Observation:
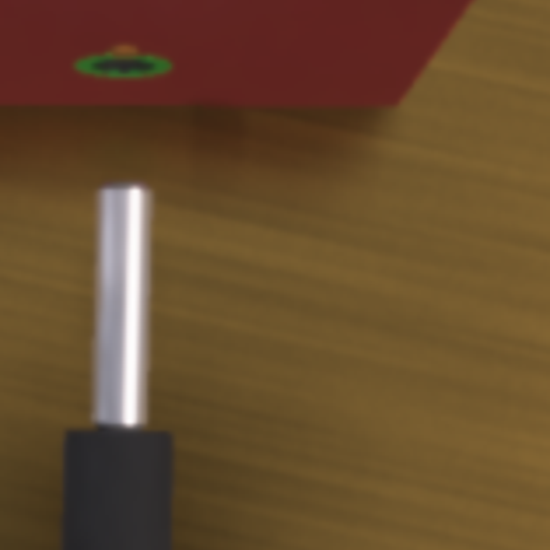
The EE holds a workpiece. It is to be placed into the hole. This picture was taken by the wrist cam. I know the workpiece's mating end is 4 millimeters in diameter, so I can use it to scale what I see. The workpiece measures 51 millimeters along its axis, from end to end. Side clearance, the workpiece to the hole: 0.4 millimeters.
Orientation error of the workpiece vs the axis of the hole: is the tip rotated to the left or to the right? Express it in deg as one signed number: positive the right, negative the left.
0.9
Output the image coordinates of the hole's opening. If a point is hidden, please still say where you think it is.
(123, 65)
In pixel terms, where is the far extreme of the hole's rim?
(123, 72)
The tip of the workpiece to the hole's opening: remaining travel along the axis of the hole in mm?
9.1 mm
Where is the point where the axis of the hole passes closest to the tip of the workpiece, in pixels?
(122, 187)
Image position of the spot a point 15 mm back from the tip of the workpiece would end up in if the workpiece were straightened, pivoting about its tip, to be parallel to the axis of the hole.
(123, 389)
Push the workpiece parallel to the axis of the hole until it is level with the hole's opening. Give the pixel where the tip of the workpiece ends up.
(125, 60)
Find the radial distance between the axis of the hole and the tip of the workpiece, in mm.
1.7 mm
